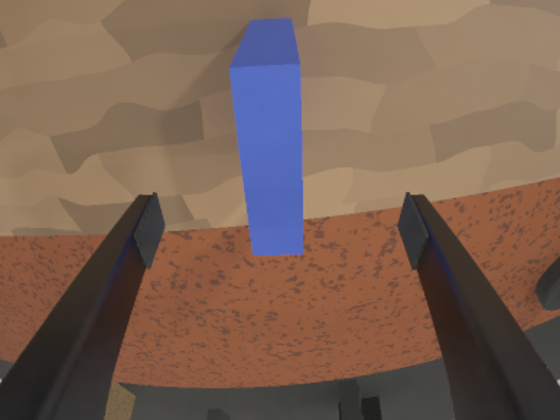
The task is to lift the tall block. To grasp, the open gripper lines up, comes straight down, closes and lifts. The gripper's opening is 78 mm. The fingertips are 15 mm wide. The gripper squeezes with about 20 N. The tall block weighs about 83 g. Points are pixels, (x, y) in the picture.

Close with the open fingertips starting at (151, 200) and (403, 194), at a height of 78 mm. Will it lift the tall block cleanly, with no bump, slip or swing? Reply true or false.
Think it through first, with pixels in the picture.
Way in: clear.
Between the pads: nothing. They close 6 mm short of it.
Answer: false
